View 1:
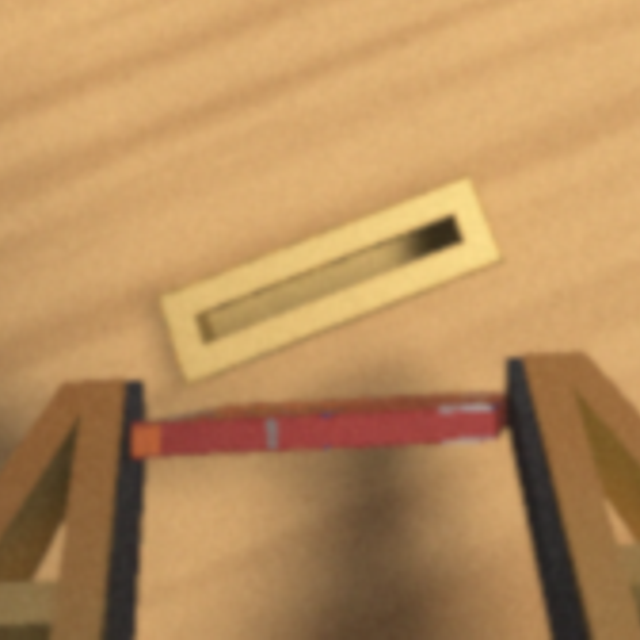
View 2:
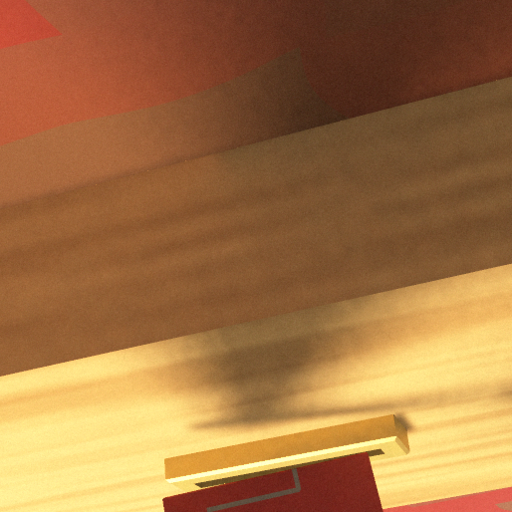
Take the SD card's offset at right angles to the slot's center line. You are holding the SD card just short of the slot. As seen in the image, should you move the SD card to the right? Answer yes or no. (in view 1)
No
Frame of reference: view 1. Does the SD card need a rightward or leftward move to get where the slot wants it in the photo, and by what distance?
Leftward, 3 mm
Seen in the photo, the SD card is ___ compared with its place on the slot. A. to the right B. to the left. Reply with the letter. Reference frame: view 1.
A
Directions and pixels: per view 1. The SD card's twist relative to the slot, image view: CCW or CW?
CW
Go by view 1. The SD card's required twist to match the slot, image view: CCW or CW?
CCW
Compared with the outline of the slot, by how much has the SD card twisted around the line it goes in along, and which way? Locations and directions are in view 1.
Clockwise, 17°.
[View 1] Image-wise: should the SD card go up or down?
Up
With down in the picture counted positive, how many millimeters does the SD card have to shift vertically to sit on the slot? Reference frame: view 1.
-10 mm
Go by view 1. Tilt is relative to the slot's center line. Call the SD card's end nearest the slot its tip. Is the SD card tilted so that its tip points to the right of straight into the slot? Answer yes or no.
yes
